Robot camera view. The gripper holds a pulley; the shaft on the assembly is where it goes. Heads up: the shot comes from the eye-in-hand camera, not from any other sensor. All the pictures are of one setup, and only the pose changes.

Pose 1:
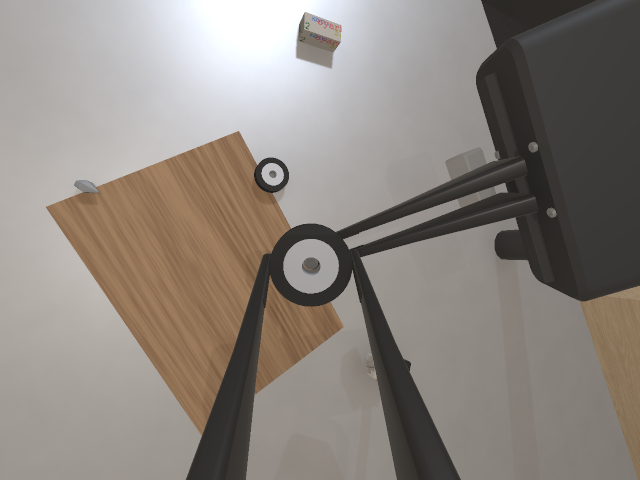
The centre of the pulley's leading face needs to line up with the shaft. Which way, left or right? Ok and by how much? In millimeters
0.1 mm right

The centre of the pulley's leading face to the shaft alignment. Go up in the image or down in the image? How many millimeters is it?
1.5 mm down

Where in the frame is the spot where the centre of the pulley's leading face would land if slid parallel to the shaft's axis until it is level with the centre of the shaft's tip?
[310, 260]

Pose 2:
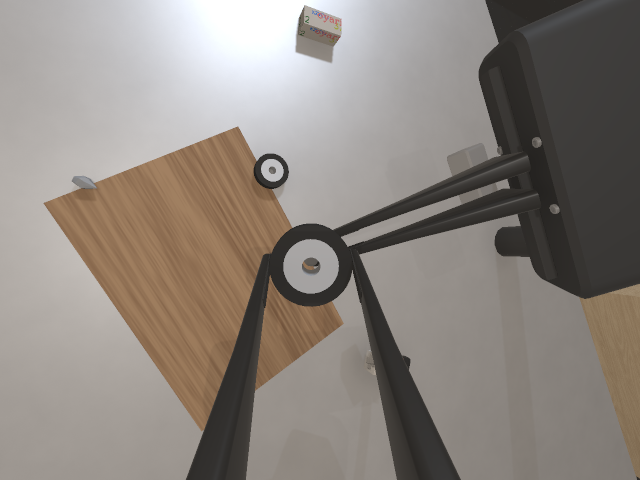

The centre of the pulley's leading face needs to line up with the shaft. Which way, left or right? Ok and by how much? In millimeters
0.1 mm right

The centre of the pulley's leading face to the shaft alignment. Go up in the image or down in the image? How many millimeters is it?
0.4 mm up

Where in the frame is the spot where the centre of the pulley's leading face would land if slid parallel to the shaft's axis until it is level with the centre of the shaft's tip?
[310, 260]

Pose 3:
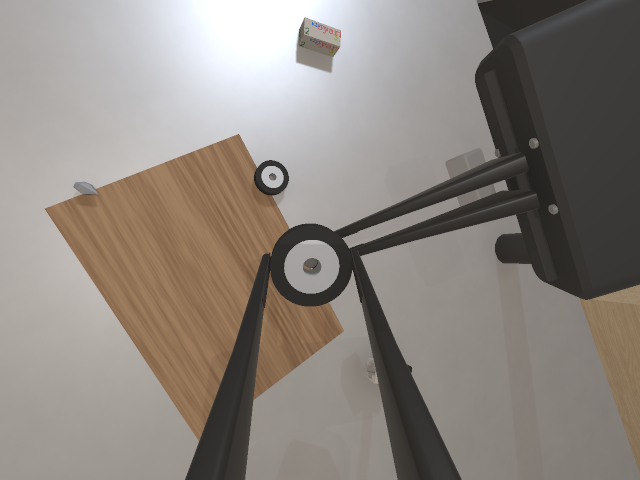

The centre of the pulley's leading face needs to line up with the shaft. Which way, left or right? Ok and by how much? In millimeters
0.4 mm right

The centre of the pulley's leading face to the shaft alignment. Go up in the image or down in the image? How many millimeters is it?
0.3 mm down

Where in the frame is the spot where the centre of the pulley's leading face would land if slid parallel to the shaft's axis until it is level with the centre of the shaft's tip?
[309, 260]

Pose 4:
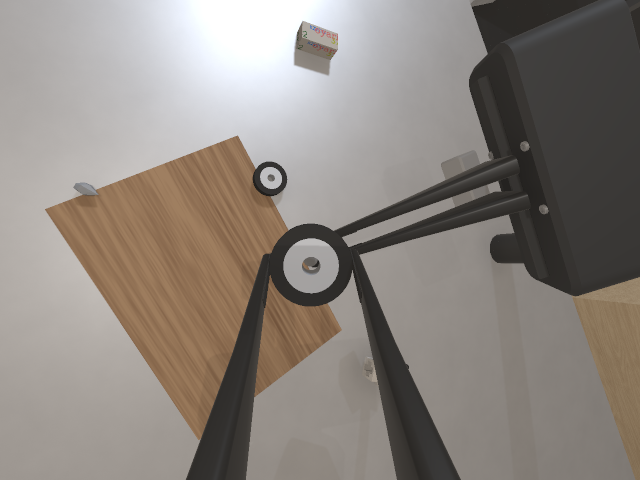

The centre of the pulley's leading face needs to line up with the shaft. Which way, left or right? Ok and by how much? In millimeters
0.0 mm

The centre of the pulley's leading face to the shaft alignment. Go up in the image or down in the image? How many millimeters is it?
0.2 mm down

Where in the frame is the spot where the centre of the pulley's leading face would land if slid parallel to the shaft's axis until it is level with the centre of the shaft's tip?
[310, 259]

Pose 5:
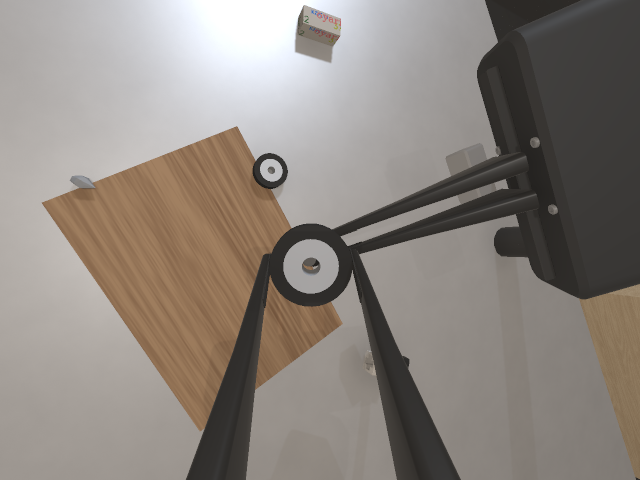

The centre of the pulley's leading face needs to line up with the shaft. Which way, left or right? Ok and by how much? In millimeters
1.2 mm left

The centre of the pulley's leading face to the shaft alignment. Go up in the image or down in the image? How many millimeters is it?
0.4 mm up

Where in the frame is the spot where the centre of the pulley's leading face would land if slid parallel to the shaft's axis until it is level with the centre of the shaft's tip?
[310, 260]

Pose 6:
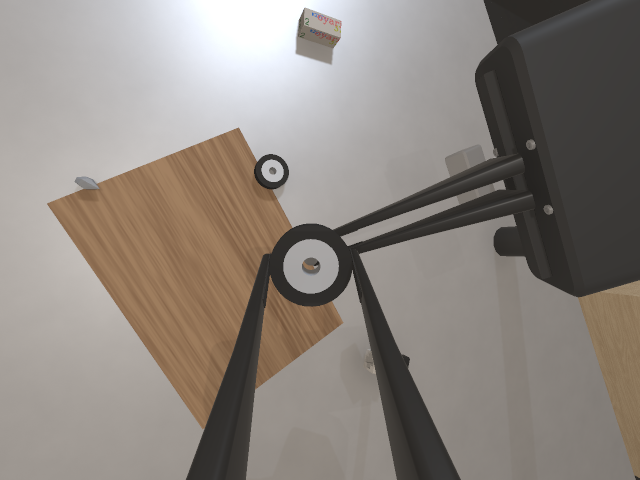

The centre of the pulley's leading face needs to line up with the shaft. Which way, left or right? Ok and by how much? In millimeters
0.0 mm

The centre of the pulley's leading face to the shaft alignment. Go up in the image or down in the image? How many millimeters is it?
0.0 mm

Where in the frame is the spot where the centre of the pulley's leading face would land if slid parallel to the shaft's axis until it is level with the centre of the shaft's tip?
[310, 259]

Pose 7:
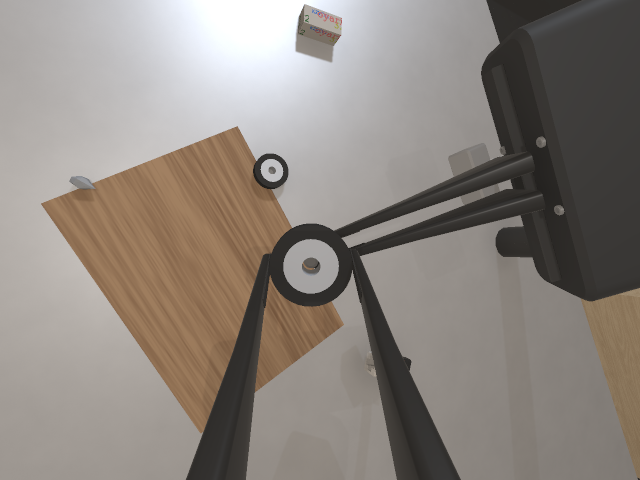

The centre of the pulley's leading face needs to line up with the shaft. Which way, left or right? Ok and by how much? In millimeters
0.0 mm

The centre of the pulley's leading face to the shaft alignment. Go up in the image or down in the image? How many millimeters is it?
0.0 mm

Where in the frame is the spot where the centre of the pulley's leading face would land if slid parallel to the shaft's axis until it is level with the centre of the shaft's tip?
[310, 261]

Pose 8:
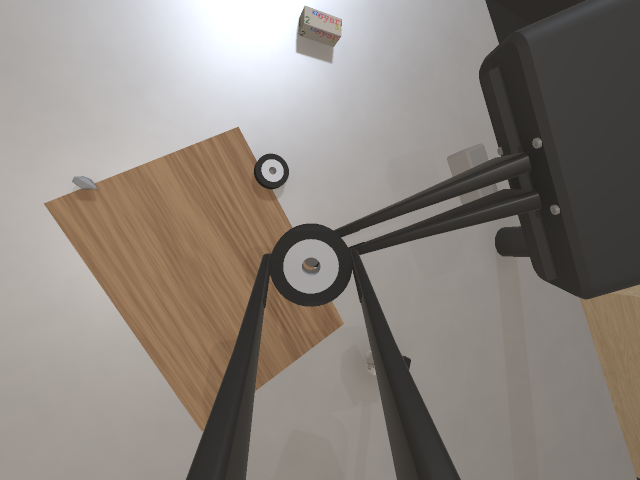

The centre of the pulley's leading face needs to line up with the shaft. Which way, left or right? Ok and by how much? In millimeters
0.3 mm right

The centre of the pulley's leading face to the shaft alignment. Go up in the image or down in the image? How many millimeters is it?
0.1 mm up

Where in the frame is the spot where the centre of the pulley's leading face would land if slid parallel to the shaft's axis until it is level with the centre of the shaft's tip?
[310, 260]
